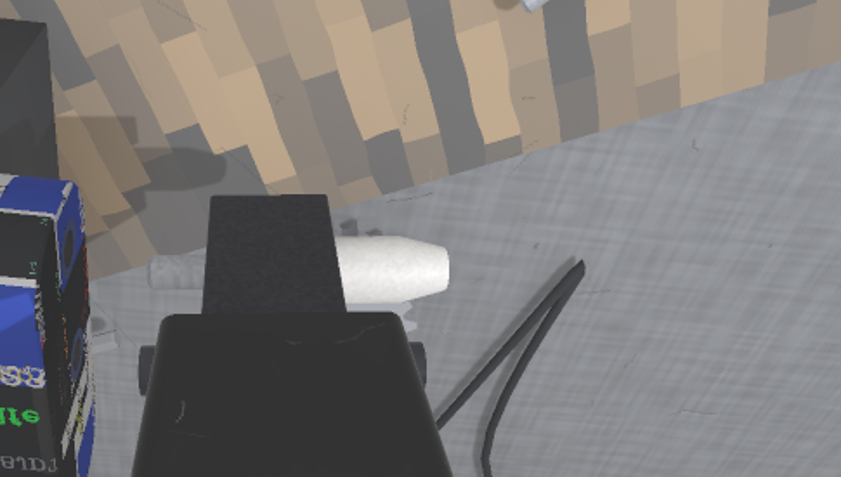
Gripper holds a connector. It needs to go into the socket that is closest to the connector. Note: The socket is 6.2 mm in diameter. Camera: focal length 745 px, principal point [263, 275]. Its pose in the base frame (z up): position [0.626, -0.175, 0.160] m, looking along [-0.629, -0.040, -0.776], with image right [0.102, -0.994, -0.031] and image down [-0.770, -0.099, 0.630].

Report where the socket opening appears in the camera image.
[68, 248]

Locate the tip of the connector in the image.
[148, 272]

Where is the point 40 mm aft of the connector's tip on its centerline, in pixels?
[402, 269]

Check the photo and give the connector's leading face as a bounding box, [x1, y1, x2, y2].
[146, 260, 149, 285]

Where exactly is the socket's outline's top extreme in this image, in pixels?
[70, 229]

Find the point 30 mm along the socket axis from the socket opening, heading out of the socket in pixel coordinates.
[252, 267]

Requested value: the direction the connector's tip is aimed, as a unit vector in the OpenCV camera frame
[-1.00, 0.01, -0.01]

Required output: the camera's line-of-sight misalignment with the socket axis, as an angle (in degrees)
78 degrees

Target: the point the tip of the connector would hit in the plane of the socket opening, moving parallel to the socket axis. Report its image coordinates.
[60, 264]

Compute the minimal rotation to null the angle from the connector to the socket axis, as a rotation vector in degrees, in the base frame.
[-3, 0, -6]

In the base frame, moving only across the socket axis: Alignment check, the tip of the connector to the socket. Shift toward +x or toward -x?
-x

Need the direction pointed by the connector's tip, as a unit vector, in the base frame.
[-0.11, 0.99, 0.05]

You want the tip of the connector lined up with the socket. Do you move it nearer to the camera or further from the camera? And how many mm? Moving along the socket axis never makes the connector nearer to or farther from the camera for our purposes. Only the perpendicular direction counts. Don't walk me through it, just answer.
further, 4.6 mm

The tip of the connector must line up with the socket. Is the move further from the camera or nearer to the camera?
further

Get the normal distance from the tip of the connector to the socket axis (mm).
5.3 mm
